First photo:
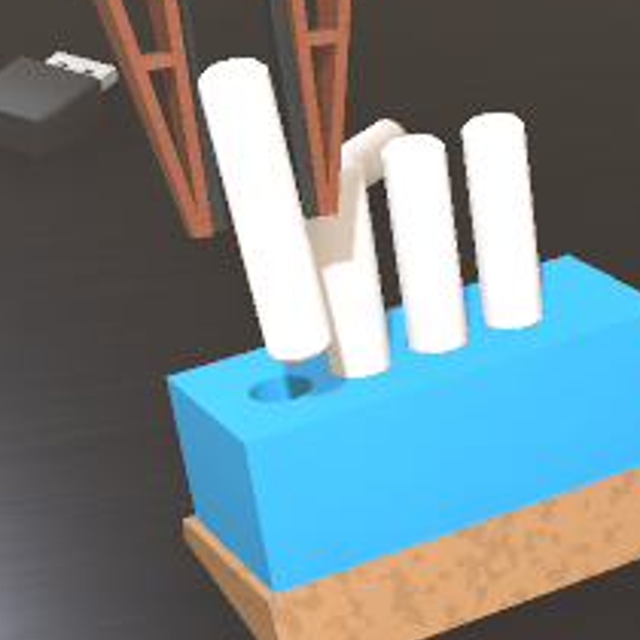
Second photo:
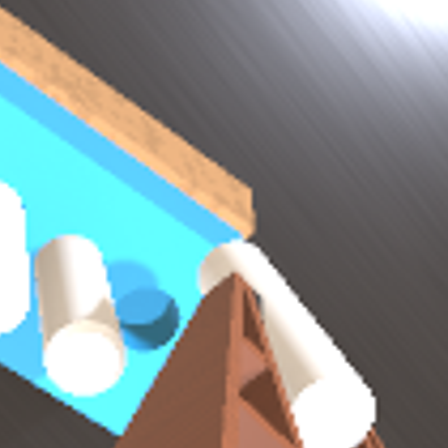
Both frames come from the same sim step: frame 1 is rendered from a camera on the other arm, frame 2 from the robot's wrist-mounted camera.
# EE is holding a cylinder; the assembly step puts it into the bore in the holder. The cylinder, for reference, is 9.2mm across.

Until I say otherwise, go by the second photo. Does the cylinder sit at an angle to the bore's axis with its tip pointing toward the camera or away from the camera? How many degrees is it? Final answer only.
Toward, 3°
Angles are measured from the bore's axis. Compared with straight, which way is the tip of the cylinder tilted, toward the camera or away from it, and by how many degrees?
Toward the camera, 3°
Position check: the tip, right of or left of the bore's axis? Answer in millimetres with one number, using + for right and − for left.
12.8
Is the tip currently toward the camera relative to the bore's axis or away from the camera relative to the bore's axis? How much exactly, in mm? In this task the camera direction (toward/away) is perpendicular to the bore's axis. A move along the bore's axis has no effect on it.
Toward, 6.3 mm
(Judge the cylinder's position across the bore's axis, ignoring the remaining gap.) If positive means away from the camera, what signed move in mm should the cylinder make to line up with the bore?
+6.3 mm
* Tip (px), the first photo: (301, 349)
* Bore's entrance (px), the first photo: (281, 389)
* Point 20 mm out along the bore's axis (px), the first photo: (257, 258)
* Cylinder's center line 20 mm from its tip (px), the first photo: (267, 213)
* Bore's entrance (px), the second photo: (146, 319)
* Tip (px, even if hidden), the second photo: (230, 272)
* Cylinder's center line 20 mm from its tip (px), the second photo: (277, 338)
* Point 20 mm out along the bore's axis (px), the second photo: (166, 382)
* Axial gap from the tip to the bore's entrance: 11.0 mm
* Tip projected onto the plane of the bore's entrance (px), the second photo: (215, 244)
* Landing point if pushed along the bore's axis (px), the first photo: (313, 422)
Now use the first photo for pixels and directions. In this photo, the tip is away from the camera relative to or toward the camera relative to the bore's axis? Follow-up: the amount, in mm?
Toward, 13.7 mm
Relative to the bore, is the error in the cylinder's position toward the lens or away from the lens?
Toward the lens
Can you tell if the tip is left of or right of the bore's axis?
Right
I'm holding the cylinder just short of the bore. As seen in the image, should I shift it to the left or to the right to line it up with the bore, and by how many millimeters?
To the left, 3.8 mm
